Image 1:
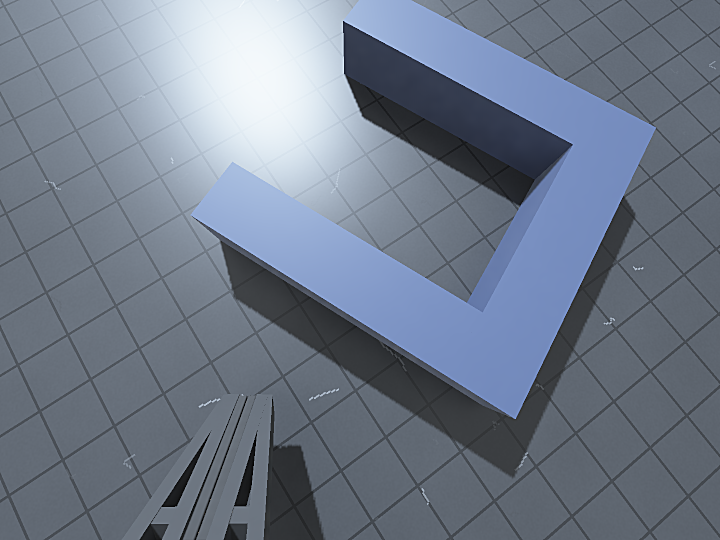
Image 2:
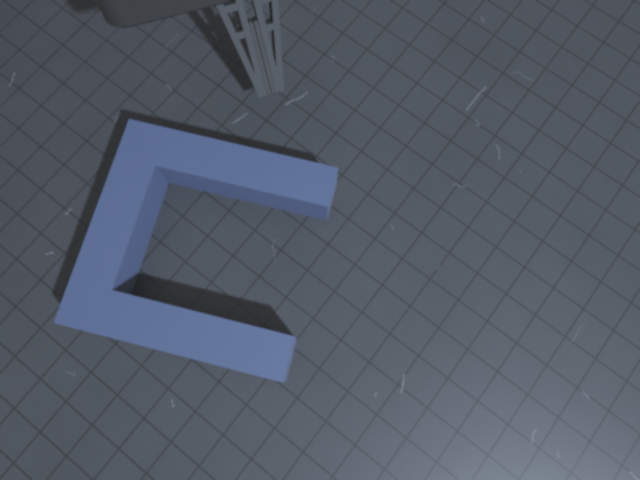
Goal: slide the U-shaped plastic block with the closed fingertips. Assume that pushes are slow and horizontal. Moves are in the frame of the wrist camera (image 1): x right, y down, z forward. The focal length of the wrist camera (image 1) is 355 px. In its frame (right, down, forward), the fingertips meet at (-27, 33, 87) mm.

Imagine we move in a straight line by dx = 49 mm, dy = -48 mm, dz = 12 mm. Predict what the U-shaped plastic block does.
It slides along with almost no turn.
